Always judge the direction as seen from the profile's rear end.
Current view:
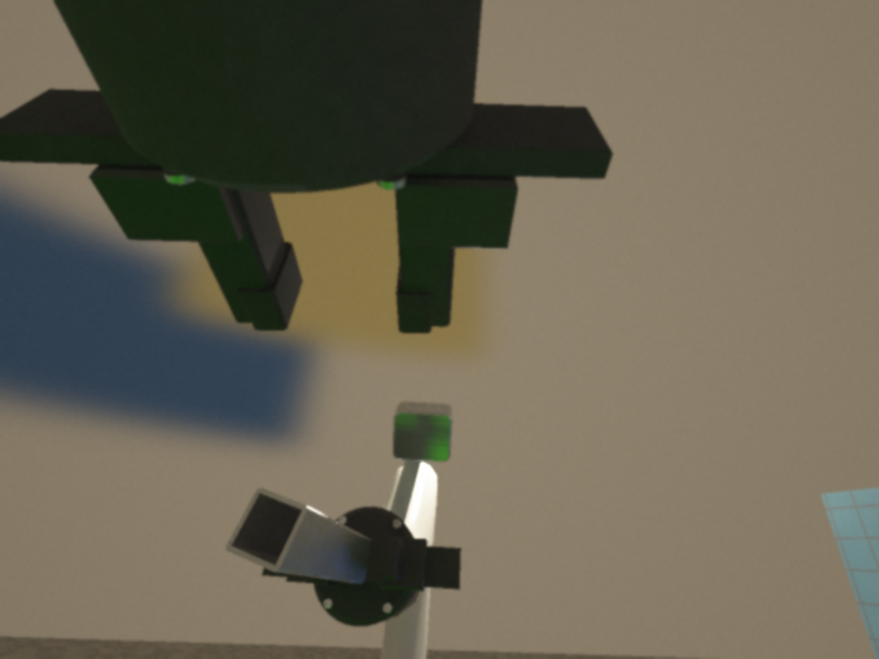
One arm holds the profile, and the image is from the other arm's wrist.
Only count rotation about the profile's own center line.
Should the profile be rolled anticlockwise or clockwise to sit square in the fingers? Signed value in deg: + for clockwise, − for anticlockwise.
16
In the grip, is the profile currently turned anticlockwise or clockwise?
anticlockwise
